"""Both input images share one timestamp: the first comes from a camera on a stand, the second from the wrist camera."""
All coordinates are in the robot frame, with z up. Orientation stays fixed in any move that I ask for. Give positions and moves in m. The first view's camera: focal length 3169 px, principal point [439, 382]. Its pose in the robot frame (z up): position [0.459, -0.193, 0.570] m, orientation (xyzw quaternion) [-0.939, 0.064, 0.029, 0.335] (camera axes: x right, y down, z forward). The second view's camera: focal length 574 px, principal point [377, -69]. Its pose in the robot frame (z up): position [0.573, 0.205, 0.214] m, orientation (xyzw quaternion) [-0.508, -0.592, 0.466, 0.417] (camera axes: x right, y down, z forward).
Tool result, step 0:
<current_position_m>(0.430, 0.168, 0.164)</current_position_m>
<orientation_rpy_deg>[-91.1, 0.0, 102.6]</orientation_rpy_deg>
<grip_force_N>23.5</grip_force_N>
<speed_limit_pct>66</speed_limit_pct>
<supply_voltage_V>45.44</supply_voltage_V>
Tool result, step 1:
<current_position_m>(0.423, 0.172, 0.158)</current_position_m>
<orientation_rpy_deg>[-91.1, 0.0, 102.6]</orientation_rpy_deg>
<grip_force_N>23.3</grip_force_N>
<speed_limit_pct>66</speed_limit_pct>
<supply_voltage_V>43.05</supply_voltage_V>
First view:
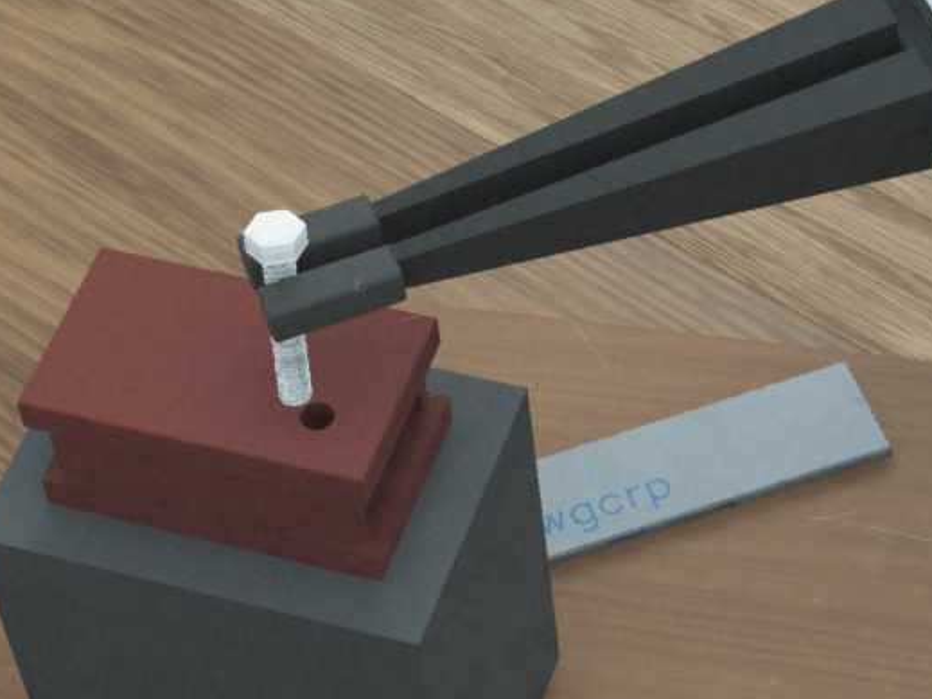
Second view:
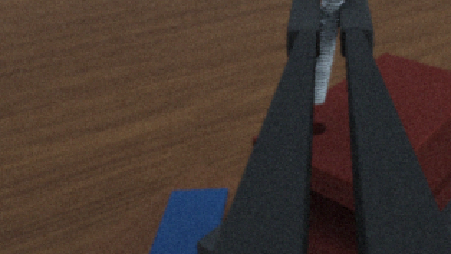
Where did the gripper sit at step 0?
(0.430, 0.168, 0.164)
